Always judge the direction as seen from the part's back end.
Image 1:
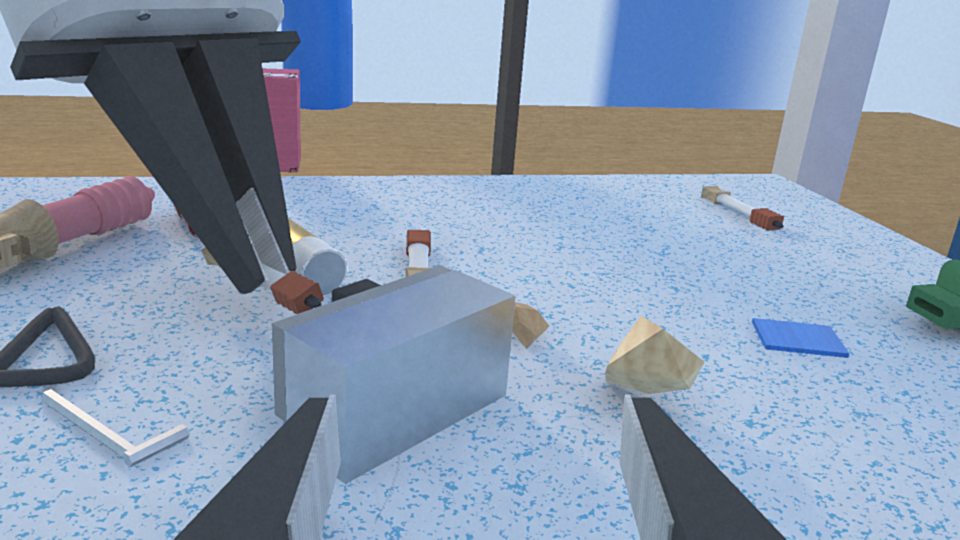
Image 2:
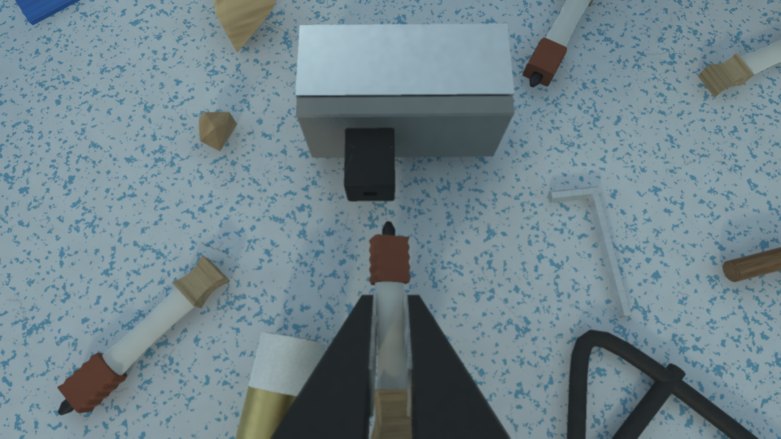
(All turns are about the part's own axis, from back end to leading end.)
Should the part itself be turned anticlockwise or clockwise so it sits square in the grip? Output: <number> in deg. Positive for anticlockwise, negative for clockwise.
20
